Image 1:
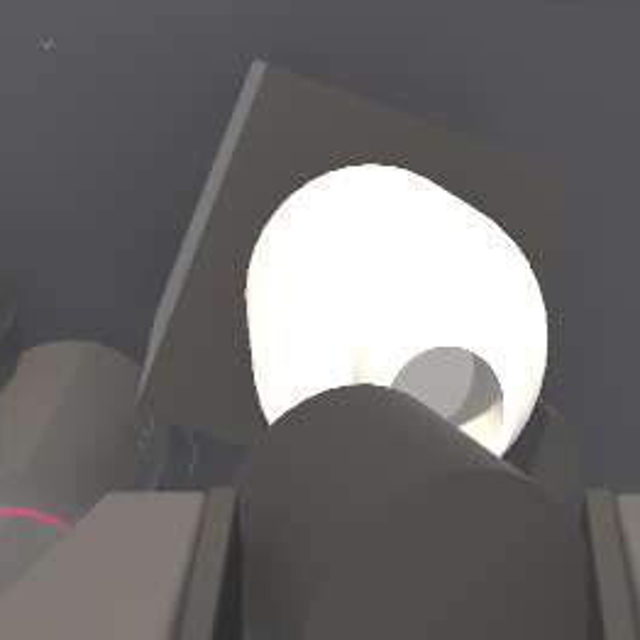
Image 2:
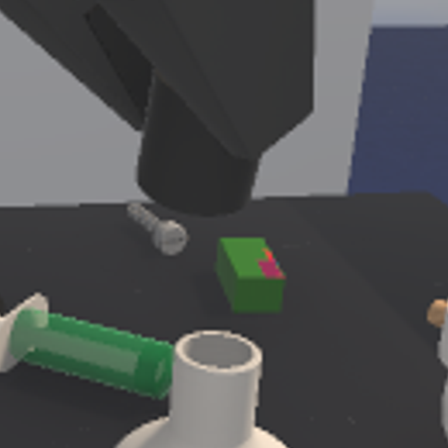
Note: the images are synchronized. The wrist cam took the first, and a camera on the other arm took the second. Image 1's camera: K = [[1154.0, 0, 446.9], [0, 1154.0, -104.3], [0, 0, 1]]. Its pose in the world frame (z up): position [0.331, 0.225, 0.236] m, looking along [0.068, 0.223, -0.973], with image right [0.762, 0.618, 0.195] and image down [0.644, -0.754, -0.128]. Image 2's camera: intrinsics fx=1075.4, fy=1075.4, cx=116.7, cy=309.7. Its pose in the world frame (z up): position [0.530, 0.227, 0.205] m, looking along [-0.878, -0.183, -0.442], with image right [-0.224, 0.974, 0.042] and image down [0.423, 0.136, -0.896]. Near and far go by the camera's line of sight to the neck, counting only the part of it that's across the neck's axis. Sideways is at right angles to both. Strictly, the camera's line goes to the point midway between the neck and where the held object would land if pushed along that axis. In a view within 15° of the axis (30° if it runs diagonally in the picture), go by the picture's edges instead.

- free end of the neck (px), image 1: (445, 410)
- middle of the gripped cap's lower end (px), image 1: (346, 521)
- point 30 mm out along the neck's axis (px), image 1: (525, 536)
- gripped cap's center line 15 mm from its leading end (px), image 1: (426, 609)
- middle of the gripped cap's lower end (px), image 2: (193, 185)
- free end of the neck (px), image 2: (218, 350)
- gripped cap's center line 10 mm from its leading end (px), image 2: (204, 132)
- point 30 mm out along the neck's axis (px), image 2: (234, 181)
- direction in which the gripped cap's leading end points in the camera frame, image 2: [-0.14, 0.78, 0.61]
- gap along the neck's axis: 25.2 mm
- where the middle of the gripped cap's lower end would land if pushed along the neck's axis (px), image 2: (182, 319)
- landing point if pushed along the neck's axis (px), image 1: (318, 416)

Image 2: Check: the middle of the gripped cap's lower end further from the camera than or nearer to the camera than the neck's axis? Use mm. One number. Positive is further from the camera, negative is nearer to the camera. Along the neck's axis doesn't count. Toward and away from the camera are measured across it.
10.5

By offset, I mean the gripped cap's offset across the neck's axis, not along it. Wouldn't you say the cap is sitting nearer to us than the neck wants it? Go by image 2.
No

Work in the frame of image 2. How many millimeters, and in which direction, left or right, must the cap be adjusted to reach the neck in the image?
6.5 mm, right

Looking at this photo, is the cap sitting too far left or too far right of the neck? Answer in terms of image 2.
It's sitting too far left.

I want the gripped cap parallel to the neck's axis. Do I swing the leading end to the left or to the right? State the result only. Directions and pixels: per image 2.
right

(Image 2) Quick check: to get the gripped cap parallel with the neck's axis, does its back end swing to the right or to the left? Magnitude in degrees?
left, 7 deg

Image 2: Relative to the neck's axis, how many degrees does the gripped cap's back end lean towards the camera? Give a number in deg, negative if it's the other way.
11

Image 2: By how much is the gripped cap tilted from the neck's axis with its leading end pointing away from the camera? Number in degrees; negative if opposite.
11

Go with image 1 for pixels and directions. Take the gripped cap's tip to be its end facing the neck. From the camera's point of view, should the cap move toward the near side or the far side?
Toward the far side.

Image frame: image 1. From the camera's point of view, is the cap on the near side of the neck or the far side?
The near side.
